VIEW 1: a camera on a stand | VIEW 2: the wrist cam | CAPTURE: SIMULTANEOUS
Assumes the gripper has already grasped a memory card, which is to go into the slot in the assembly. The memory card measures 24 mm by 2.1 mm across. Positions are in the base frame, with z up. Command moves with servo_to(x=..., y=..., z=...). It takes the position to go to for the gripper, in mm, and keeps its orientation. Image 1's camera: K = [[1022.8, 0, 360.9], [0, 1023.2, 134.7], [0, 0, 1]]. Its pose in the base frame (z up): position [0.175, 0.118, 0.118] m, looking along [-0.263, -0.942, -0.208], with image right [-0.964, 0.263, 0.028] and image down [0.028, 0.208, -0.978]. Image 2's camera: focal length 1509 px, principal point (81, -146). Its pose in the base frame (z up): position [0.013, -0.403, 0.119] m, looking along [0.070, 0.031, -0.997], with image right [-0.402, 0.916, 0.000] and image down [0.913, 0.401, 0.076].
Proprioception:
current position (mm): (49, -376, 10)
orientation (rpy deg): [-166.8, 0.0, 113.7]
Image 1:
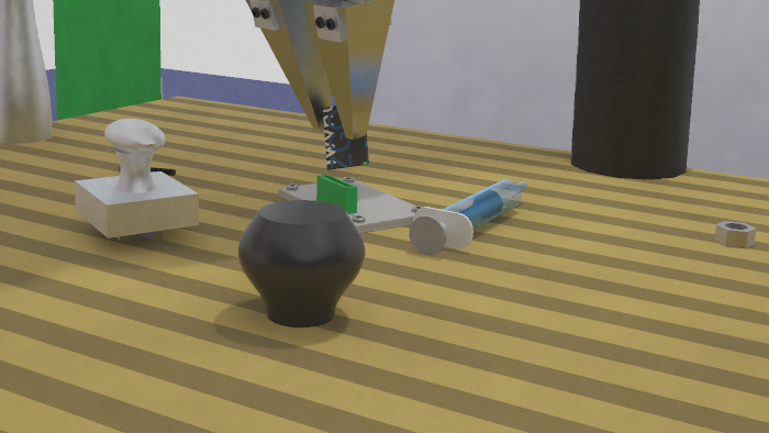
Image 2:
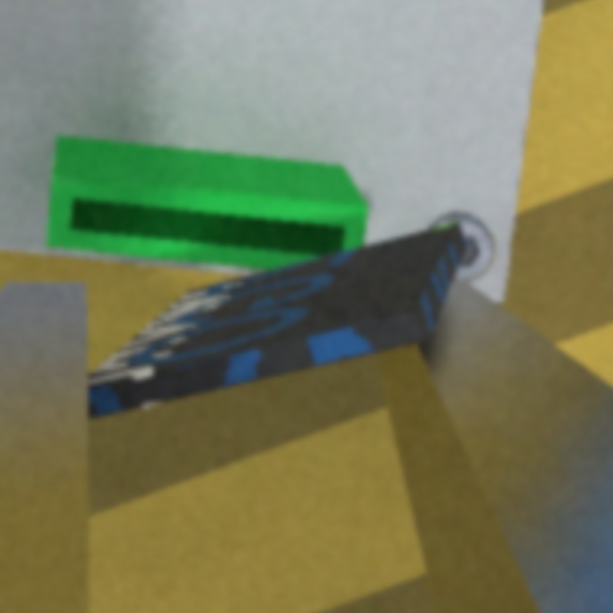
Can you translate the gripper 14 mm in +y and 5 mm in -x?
servo_to(x=44, y=-362, z=10)
